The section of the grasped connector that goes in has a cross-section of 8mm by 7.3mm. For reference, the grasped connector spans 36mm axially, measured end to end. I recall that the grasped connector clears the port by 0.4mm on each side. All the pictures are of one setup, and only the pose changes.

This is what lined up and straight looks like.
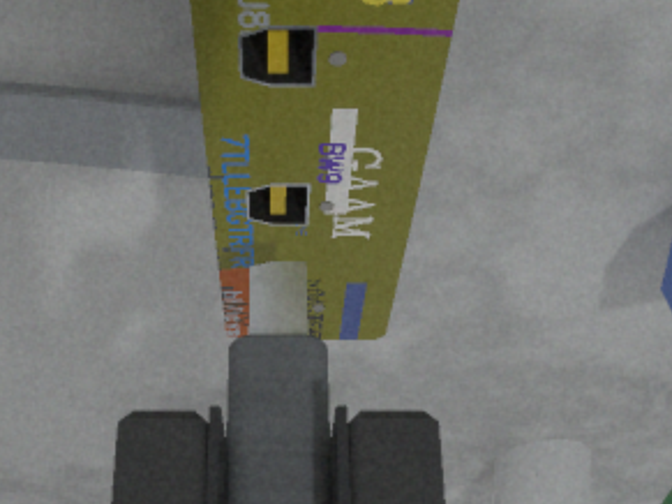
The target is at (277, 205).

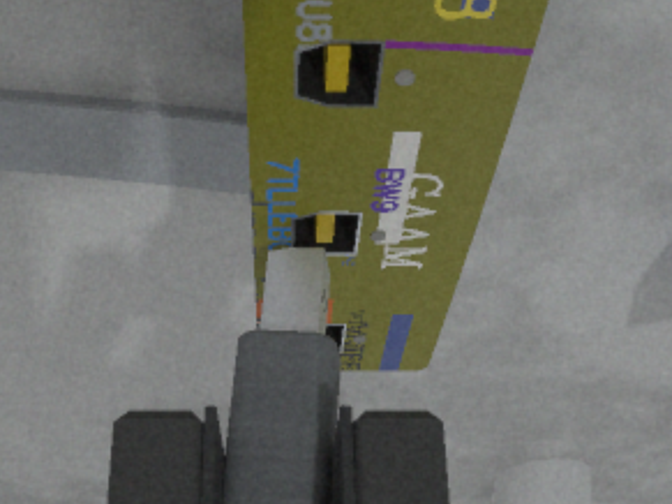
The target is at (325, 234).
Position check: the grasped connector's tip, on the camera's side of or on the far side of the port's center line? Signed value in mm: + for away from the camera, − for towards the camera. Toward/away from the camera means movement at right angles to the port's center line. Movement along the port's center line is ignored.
2
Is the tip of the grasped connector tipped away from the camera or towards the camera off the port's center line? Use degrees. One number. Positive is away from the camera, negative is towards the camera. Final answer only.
-9
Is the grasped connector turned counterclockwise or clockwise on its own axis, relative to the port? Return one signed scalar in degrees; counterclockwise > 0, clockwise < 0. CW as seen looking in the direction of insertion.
8
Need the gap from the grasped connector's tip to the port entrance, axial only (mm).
3 mm

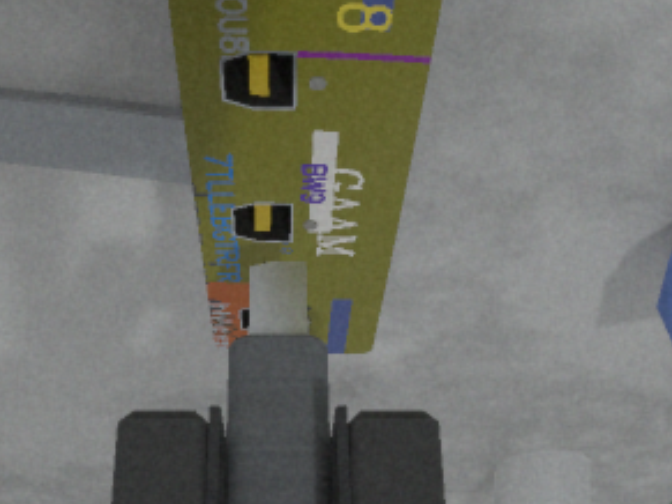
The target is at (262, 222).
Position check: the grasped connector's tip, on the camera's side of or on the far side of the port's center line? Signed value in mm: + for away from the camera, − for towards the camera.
-3
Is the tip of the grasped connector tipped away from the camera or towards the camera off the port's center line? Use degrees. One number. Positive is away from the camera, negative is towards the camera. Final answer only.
0
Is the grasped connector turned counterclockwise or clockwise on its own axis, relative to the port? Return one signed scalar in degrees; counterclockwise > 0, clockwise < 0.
0
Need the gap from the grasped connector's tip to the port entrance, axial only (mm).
11 mm

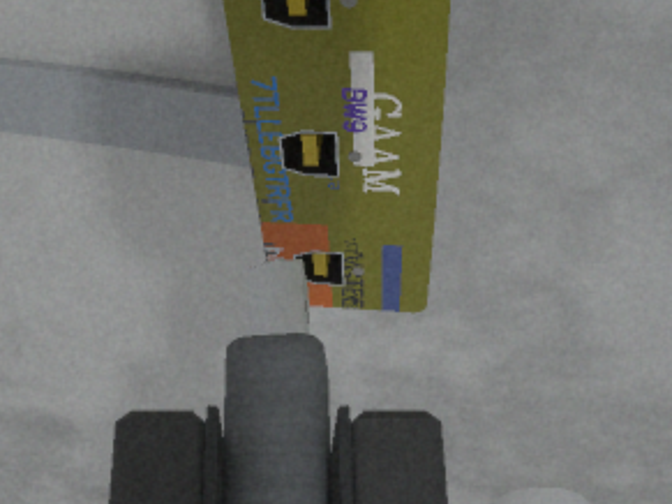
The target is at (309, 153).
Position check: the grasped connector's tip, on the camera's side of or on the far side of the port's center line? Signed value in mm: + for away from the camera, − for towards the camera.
0
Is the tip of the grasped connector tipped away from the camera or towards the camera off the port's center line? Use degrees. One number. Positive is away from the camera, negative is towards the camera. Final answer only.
-3
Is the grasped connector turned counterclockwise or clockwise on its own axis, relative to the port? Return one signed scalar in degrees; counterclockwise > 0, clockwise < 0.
2
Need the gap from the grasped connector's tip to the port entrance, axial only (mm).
23 mm

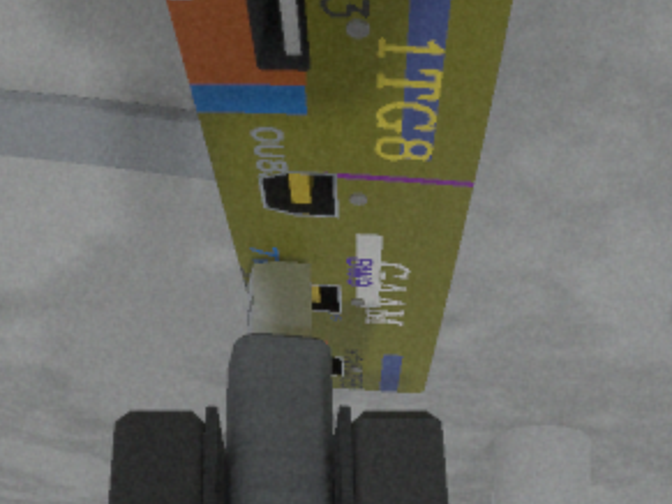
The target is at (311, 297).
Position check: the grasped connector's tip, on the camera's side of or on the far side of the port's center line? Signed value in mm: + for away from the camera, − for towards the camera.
-10
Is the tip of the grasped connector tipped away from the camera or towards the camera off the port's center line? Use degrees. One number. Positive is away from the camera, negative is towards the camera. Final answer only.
7
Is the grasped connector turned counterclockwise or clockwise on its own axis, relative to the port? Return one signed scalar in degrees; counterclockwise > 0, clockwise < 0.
-14
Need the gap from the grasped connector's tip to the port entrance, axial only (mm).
2 mm

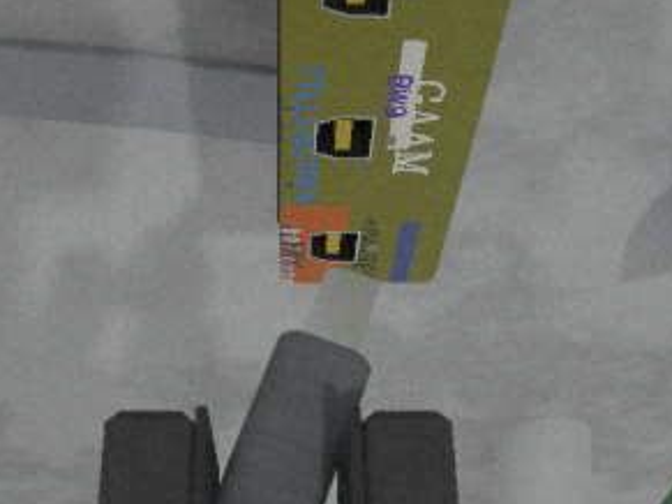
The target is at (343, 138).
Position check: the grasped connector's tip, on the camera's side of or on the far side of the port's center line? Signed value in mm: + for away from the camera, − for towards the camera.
2
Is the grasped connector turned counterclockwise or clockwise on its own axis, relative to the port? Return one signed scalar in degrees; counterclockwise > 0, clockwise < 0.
-5
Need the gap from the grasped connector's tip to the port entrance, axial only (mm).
25 mm

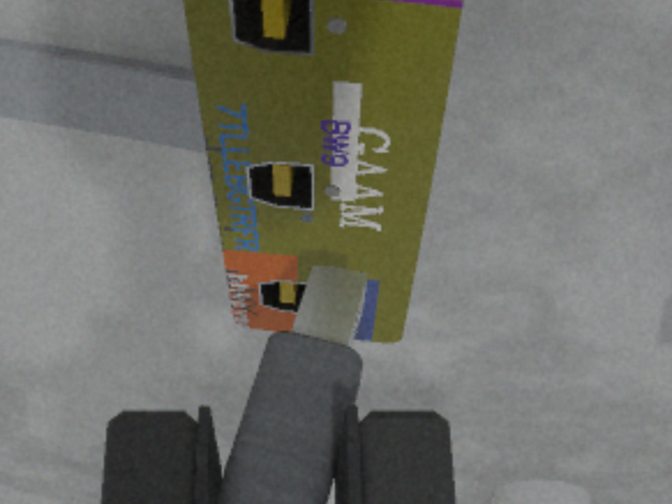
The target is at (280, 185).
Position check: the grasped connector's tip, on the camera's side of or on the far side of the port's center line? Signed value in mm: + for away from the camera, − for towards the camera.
7
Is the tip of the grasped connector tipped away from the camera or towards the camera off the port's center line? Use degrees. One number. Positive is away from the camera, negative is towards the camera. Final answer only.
0
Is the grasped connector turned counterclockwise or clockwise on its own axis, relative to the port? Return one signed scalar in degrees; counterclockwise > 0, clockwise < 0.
-1
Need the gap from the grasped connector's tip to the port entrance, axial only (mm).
9 mm

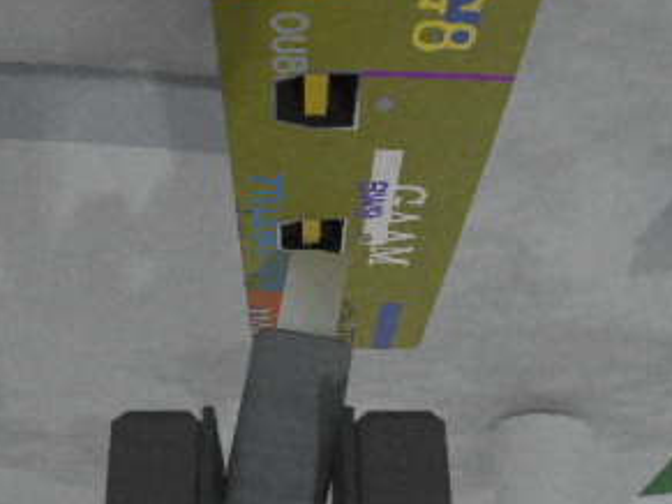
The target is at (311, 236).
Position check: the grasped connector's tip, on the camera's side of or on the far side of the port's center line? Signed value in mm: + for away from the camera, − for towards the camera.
1
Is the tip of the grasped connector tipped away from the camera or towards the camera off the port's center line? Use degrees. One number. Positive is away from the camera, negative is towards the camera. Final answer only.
-2
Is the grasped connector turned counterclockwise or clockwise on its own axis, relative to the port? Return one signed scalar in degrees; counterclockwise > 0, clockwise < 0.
-1
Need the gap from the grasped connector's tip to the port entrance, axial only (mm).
3 mm
